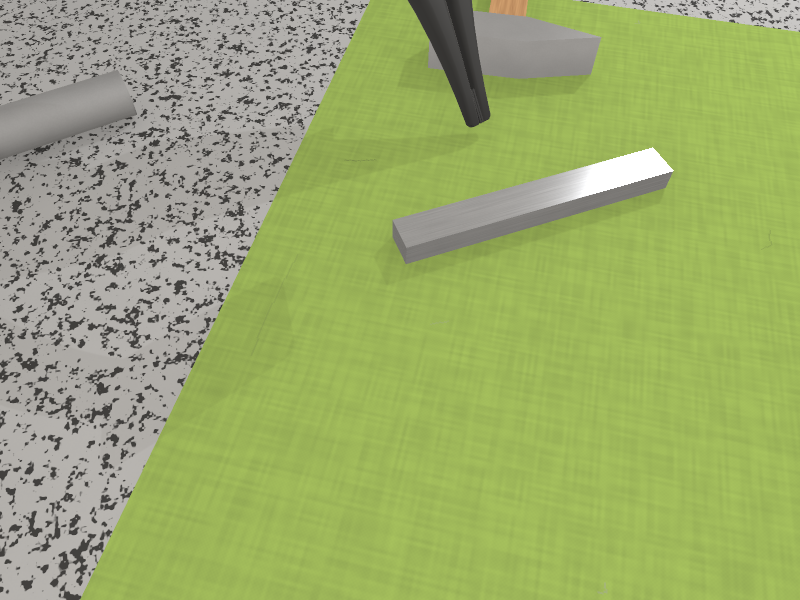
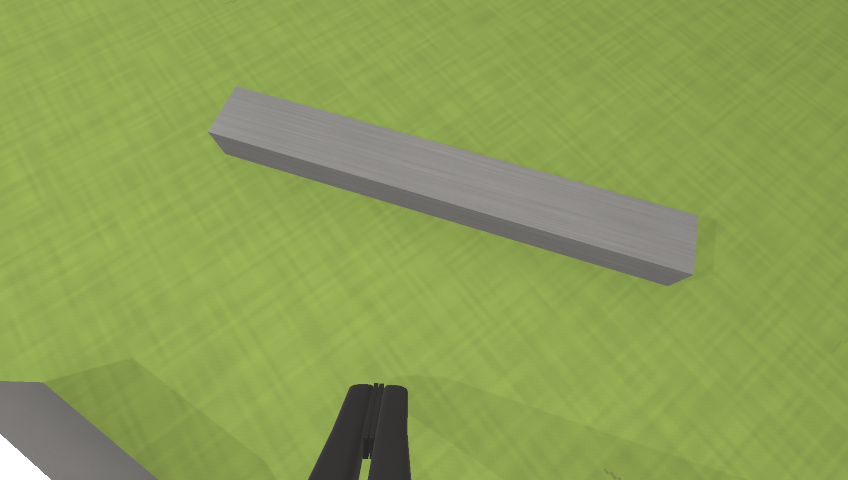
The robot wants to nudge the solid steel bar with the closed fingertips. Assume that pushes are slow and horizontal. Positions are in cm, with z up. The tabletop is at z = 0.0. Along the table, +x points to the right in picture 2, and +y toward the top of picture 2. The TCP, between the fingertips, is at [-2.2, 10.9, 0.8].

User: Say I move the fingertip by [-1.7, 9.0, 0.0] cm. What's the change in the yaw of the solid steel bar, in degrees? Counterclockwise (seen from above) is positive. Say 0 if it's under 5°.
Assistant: -17
